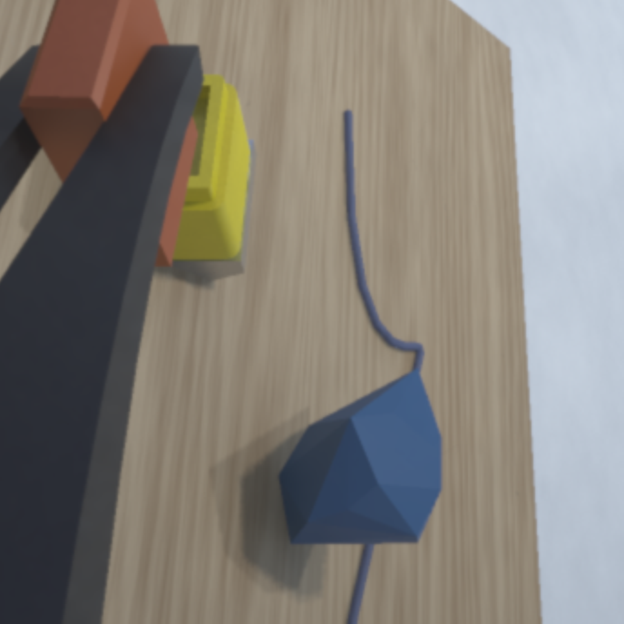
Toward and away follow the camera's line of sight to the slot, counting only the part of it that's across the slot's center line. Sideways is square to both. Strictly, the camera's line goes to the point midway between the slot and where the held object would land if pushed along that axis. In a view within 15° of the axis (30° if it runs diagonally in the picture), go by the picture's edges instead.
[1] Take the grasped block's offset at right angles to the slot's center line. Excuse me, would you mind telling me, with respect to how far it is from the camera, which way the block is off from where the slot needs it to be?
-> Too near the camera
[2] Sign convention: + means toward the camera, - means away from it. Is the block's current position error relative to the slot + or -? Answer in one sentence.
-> The error is +.
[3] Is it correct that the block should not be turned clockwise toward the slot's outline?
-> Yes
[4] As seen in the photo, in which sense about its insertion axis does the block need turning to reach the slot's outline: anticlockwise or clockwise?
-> anticlockwise
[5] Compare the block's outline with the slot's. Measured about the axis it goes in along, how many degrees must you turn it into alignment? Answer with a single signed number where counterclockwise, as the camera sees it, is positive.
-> +2 degrees
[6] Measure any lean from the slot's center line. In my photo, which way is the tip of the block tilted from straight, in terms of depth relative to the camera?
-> Toward the camera
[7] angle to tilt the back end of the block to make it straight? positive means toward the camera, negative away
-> +6°
